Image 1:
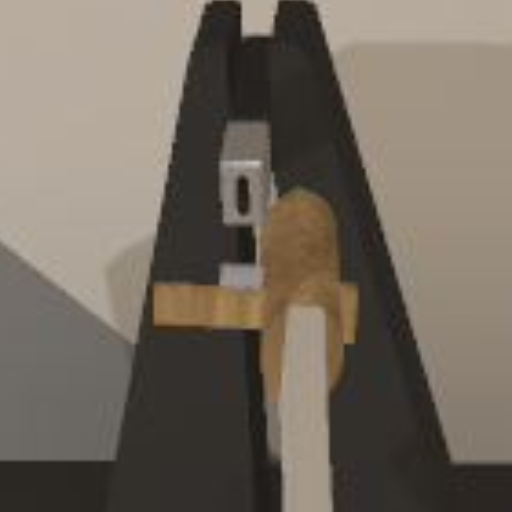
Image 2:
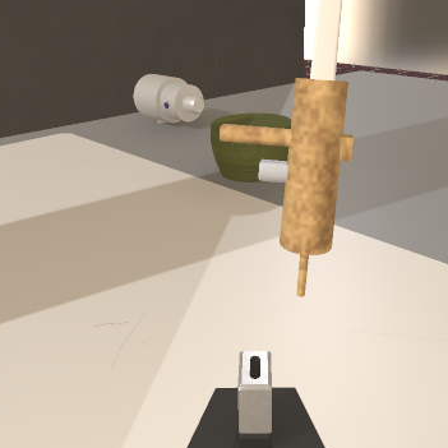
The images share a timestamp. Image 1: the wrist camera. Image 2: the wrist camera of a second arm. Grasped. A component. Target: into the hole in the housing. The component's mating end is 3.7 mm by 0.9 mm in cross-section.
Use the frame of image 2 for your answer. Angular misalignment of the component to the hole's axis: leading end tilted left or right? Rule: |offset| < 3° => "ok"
Left

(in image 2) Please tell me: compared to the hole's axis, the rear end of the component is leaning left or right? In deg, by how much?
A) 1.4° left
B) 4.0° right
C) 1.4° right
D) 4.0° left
B

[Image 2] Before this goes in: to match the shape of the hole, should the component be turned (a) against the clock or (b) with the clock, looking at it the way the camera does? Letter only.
a

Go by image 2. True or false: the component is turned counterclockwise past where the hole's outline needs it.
False

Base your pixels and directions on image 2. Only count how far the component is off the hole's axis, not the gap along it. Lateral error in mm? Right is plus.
5 mm

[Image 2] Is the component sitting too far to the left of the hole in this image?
No

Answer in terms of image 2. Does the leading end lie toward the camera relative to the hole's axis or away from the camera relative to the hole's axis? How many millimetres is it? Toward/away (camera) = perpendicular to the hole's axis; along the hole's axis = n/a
Away, 4 mm

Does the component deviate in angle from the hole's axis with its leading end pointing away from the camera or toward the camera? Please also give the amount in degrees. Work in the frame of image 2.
Toward, 8.9°

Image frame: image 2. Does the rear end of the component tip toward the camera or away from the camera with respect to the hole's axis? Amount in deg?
Away, 8.9°
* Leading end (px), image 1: (297, 208)
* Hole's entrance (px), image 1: (242, 195)
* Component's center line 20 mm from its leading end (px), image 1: (301, 334)
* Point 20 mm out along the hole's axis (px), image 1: (218, 345)
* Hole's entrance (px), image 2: (255, 367)
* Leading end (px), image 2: (300, 290)
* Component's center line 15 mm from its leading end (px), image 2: (314, 157)
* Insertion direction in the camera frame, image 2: [0.01, 0.91, 0.41]
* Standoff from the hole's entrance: 8 mm
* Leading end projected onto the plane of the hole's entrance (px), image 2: (299, 345)
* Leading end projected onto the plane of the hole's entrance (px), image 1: (303, 157)

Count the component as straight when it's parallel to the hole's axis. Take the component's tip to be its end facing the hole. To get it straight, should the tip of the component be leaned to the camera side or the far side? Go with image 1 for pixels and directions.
Lean it 9.3° to the camera side.

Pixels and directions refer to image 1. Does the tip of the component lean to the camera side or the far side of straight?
It leans to the far side, by 9.3°.
